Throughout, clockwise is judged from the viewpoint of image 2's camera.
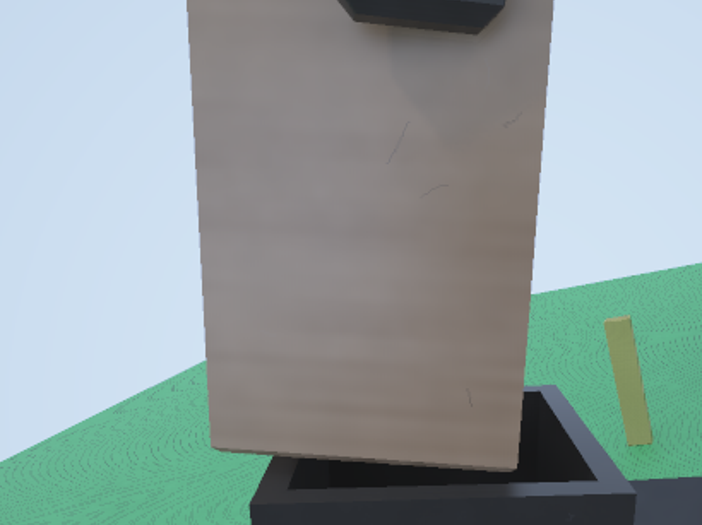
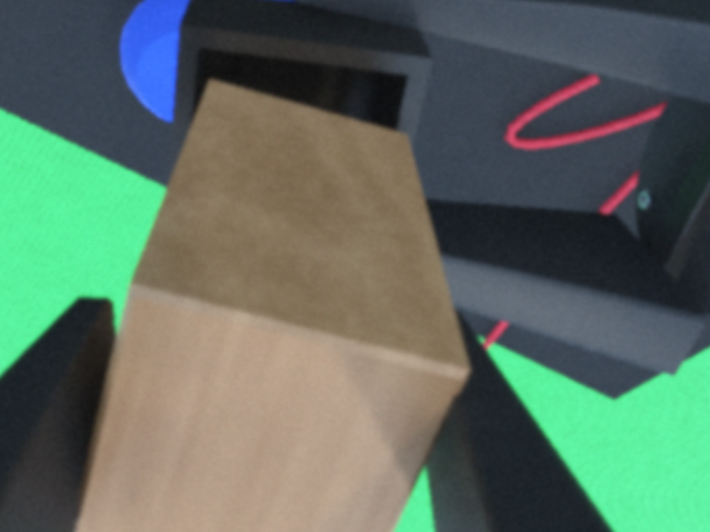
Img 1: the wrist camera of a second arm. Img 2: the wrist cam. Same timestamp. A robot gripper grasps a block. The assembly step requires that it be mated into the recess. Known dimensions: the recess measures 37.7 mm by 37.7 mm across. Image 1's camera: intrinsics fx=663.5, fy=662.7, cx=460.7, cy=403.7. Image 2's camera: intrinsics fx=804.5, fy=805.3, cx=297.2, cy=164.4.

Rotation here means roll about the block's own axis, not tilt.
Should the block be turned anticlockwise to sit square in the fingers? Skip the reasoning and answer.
Yes
